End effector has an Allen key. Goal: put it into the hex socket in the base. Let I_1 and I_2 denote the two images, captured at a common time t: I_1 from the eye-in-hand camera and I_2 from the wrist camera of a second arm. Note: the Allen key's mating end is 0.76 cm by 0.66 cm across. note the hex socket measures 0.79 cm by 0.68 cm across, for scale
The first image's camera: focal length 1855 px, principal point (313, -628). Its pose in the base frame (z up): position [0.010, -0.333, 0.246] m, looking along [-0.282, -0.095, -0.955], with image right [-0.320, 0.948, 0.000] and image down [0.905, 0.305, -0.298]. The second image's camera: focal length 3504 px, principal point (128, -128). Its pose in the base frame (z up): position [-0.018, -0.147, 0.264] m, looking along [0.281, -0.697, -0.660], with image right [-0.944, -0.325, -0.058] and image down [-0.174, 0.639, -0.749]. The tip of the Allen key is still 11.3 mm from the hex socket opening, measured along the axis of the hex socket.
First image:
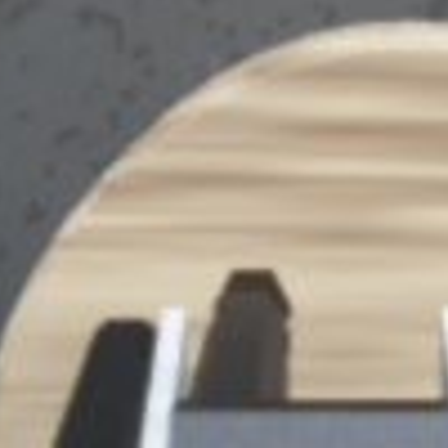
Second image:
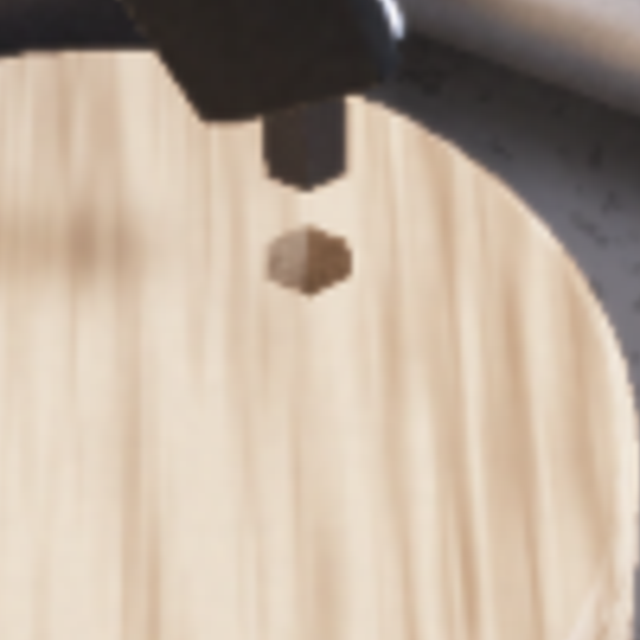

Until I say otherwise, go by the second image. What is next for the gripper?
It's lined up and straight, so guide it straight in.
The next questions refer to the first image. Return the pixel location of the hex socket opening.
(252, 309)
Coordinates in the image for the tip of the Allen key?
(248, 332)
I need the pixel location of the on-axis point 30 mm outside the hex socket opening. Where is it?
(240, 380)
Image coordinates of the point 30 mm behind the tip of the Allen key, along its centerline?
(235, 413)
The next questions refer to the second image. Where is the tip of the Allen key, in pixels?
(306, 162)
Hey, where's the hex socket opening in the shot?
(308, 260)
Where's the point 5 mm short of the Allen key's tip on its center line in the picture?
(304, 117)
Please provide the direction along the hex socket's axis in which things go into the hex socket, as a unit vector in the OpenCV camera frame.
[0.06, 0.75, 0.66]
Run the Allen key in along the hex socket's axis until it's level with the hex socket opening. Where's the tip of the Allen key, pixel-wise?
(309, 260)
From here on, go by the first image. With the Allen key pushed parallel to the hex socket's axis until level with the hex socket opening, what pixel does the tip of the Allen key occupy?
(252, 308)
